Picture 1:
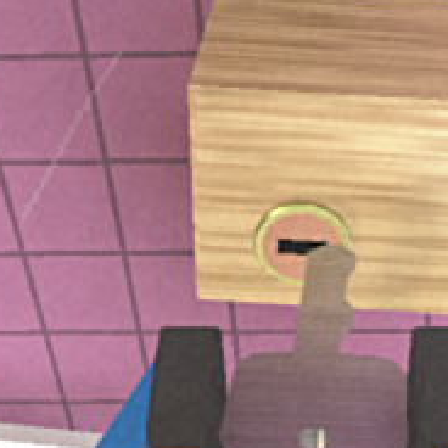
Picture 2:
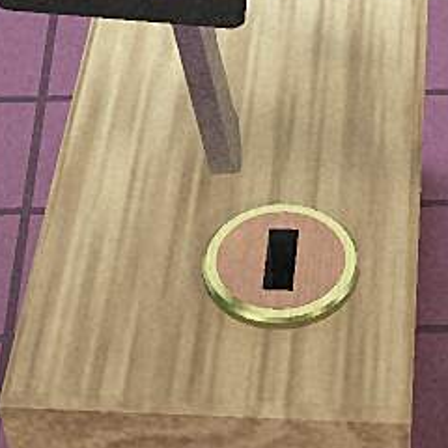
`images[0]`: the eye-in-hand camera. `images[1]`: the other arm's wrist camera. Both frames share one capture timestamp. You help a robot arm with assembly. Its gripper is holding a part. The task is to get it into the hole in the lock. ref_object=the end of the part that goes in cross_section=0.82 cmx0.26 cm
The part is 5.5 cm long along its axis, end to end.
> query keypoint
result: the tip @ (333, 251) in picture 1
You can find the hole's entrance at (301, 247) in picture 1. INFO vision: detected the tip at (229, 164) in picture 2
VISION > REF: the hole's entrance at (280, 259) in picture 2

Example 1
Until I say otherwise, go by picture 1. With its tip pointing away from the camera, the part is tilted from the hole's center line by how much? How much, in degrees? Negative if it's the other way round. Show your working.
If it were straight, the part would be seen about 34° from end-on
It's seen about 28° from end-on
Its rear end leans 34 - 28 = 6° toward the camera, so its tip points away from the camera
So: 6
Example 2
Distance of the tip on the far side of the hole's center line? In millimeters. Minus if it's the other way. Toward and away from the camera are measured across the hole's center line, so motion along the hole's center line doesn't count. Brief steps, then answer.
Picture 1: tip at (333, 251), hole at (301, 247)
Picture 2: tip at (229, 164), hole at (280, 259)
Let g be the gap along the axis, d the offset away from picture 1's camera, and s the offset to the right in picture 1
s ≈ 5.5 mm
In picture 1 it looks 0.3 mm out along the axis: 0.56 g + 0.83 d - 0.02 s = 0.3
In picture 2 it looks 10.5 mm out along the axis: 0.66 g - 0.09 d + 0.75 s = 10.5
Solving: g = 8.9 mm, d = -5.5 mm
So: -5.5
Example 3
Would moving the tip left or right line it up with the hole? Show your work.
Tip at (333, 251), hole at (301, 247)
Gap along the axis ≈ 9.0 mm
Pushed straight in, it lands at (334, 221)
Its miss has a component of 31.4 px right
Scale that way ≈ 5.77 px/mm
Offset = 31.4 / 5.77 = 5.4 mm
So: left
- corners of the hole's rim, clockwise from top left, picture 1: (276, 238), (327, 241), (326, 256), (276, 253)
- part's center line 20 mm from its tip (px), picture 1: (326, 316)
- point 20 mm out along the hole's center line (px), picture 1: (296, 318)
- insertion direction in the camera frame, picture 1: [0.03, -0.66, 0.75]
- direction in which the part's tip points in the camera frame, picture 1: [0.07, -0.58, 0.81]
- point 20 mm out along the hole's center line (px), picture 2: (274, 128)
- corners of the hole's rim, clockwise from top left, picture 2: (269, 228), (299, 229), (292, 291), (262, 289)
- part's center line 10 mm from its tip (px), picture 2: (213, 99)
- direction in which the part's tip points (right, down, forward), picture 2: [0.09, 0.64, 0.76]
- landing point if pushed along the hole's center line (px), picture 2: (234, 220)
